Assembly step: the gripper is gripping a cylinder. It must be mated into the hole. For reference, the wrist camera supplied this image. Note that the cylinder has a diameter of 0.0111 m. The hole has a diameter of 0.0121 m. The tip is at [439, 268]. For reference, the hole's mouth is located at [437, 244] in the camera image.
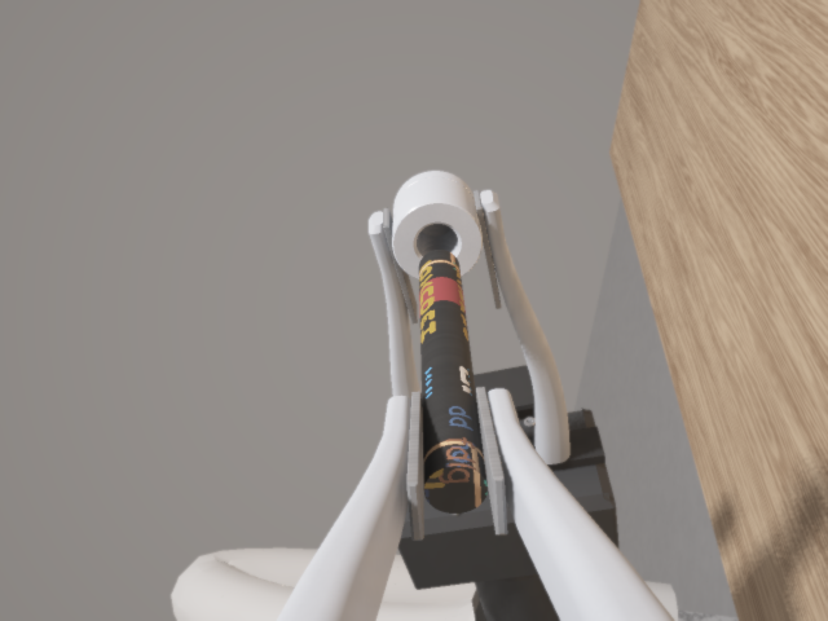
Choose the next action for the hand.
It's lined up and straight, so slide it straight in.

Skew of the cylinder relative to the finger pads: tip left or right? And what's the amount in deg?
0°

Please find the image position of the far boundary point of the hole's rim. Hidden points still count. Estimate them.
[438, 262]

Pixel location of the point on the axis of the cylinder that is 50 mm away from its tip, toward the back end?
[447, 374]

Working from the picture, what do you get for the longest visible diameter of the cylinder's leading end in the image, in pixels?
41 px

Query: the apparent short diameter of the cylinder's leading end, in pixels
36 px

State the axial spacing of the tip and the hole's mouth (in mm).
15.0 mm
